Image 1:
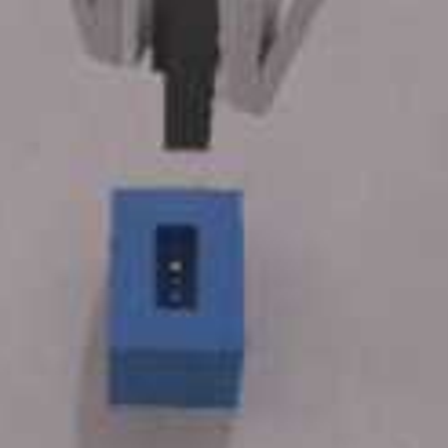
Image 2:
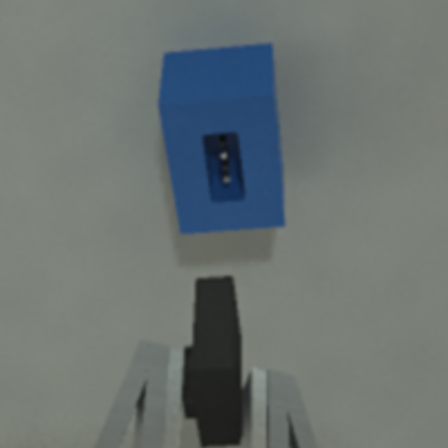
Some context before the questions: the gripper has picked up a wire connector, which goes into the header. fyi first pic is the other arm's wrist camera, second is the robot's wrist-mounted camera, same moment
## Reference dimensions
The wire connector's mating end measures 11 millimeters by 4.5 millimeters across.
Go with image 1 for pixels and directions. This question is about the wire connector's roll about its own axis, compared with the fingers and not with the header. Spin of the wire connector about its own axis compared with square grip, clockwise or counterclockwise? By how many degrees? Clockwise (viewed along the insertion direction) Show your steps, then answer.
Across its leading end, its midline runs from [164, 108] to [209, 109]
Square in the fingers, that would run from [166, 101] to [207, 116]
So it's rolled about 23° counterclockwise
Answer: 23 deg counterclockwise
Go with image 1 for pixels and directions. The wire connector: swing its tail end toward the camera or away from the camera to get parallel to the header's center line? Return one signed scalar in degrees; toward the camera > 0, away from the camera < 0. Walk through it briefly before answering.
Leading end at [186, 108]
10 mm back along its center line: [191, 44]
If it were straight, that would be at [190, 44]
The difference has a component of 0.1 px away from the camera
At about 8.17 px/mm, that's 0.1 / 8.17 = 0.0 mm
Its tail end leans asin(0.0 / 10) = 0° that way
Answer: 0
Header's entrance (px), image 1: [176, 266]
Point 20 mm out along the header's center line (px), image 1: [183, 162]
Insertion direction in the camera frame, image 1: [0.01, 0.49, 0.87]
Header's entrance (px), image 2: [224, 168]
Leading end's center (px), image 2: [219, 310]
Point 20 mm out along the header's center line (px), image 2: [221, 261]
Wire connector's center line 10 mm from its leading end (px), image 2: [217, 369]
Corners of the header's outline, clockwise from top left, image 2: [201, 134], [238, 131], [246, 200], [211, 203]
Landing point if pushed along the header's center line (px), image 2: [224, 168]
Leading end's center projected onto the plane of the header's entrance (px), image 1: [176, 266]
